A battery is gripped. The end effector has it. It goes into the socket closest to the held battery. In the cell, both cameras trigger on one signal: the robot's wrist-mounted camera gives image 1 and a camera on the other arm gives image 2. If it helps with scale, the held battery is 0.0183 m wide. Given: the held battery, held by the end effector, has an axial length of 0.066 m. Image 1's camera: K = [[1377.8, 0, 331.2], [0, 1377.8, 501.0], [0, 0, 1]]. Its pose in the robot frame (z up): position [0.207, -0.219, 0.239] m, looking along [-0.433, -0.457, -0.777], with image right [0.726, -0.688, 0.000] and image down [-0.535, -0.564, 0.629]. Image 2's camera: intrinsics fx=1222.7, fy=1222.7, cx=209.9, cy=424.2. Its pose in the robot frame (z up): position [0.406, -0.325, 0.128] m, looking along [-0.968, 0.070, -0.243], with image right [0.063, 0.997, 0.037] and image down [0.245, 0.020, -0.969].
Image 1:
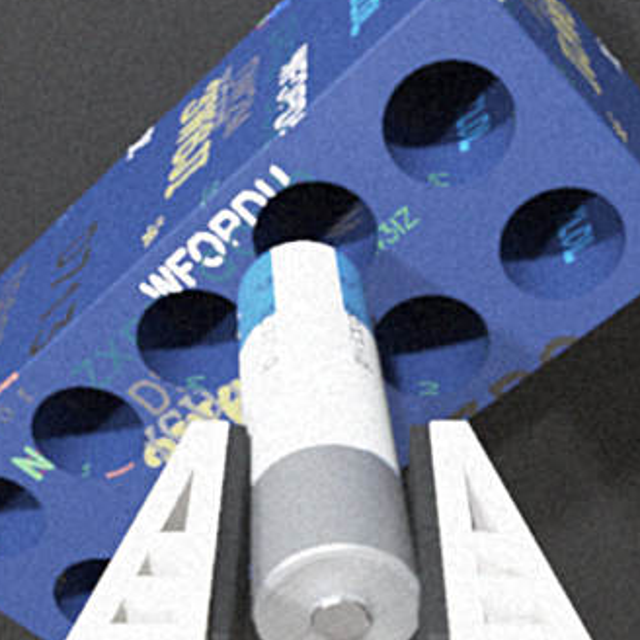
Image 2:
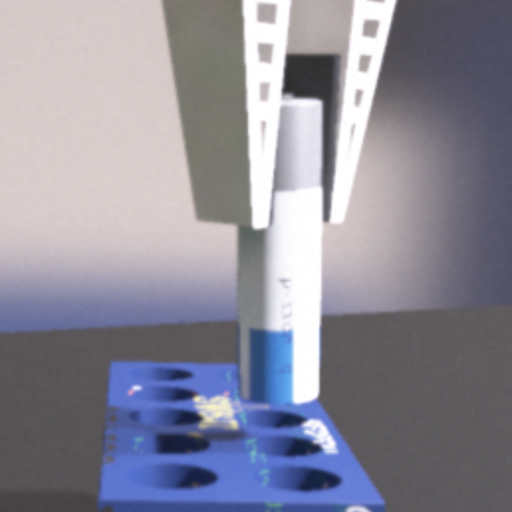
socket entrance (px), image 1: (315, 238)
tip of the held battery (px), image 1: (301, 299)
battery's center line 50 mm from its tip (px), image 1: (328, 522)
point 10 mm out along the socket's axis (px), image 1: (314, 272)
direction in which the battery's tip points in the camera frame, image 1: [-0.08, -0.63, 0.78]
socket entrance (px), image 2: (282, 445)
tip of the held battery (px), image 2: (277, 393)
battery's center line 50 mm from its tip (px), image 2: (278, 172)
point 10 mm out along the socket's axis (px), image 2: (284, 403)
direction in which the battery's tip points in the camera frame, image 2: [0.01, 0.95, 0.30]
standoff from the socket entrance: 11.3 mm
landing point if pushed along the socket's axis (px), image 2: (275, 441)
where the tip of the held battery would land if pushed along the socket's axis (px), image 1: (303, 260)

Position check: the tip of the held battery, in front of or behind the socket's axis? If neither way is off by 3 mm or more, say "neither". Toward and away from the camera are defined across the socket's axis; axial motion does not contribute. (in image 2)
behind

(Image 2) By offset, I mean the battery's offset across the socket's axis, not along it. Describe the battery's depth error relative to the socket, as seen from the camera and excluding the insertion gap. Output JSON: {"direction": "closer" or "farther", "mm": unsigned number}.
{"direction": "farther", "mm": 3.6}

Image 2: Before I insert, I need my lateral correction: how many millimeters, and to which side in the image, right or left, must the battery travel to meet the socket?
1.7 mm, right

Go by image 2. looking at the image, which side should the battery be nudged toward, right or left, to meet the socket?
right

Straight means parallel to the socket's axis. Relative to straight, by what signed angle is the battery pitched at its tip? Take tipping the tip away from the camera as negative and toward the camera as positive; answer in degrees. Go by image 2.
-4°

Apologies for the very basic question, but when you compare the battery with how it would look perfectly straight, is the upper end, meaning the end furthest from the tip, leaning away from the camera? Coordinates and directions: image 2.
No

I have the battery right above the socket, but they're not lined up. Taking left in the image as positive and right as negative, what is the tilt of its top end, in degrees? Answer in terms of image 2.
3°

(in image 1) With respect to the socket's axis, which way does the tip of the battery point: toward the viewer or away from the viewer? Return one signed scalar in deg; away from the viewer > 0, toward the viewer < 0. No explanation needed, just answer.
0
